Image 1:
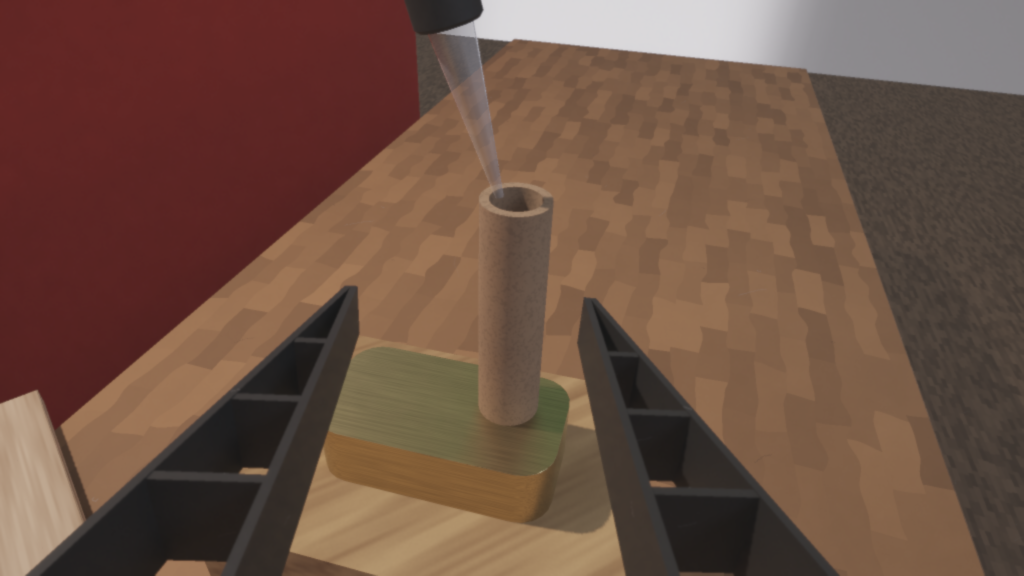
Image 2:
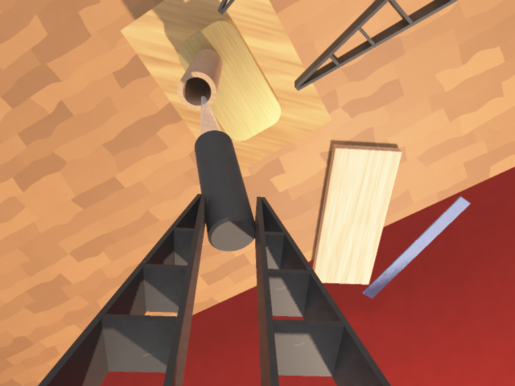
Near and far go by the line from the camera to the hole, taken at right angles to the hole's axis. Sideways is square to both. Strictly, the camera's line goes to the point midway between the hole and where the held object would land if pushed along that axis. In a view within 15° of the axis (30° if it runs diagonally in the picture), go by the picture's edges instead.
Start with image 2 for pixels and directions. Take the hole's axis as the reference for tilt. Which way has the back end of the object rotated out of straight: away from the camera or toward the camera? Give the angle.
Away from the camera, 8°
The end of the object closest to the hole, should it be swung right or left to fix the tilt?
It should be swung right.
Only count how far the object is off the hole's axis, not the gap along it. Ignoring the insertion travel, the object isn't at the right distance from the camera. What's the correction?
Bring it closer to the camera.
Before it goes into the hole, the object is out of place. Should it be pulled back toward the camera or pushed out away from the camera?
Pulled back
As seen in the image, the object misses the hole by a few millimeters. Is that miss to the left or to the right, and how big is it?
To the right, 4.2 mm
